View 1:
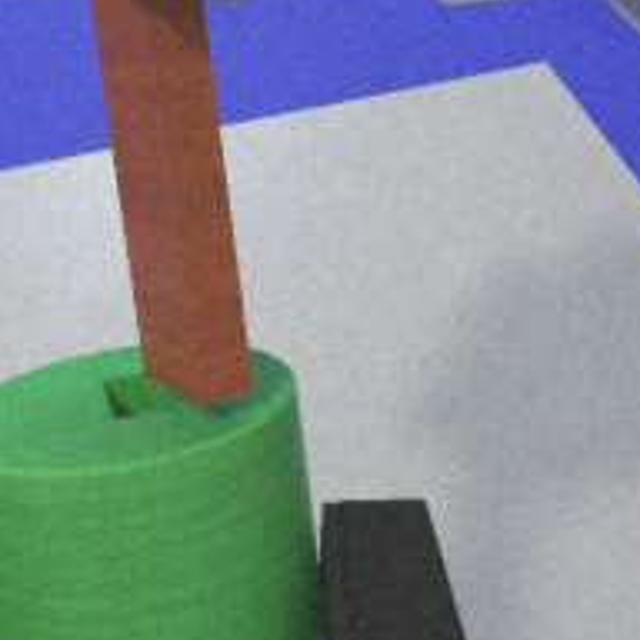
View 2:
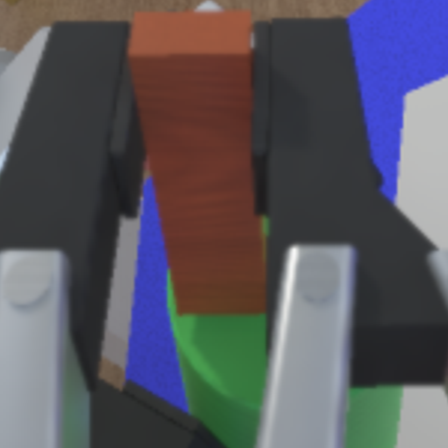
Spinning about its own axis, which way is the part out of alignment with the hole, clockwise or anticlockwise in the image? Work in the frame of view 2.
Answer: It's out anticlockwise.

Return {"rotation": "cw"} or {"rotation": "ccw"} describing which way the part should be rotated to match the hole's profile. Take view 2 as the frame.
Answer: {"rotation": "cw"}

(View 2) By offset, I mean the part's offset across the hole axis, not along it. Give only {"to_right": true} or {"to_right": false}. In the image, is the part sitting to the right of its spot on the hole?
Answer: {"to_right": false}

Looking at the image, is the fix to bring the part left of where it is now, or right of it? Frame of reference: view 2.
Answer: The fix is to bring it right.

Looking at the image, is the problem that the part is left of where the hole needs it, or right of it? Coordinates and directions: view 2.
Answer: It's left of it.

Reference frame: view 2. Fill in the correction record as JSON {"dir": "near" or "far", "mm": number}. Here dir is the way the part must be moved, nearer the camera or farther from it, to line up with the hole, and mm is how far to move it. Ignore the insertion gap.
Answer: {"dir": "far", "mm": 1.9}

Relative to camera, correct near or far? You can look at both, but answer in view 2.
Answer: Far
